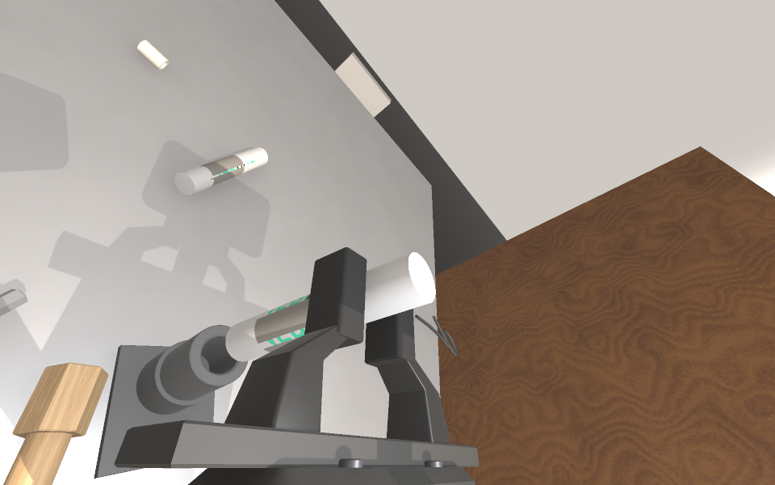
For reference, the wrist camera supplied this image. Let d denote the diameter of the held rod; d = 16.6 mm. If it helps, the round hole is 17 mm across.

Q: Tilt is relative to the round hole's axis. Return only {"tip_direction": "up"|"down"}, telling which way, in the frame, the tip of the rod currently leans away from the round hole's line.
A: {"tip_direction": "up"}
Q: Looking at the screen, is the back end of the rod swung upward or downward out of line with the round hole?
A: downward
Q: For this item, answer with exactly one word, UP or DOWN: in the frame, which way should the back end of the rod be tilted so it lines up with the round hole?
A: UP
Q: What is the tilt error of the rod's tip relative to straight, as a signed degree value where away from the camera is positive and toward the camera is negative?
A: -1.8°
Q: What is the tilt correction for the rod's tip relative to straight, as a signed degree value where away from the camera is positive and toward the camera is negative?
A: +1.8°
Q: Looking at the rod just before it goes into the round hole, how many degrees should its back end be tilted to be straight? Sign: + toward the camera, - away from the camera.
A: +1.8°
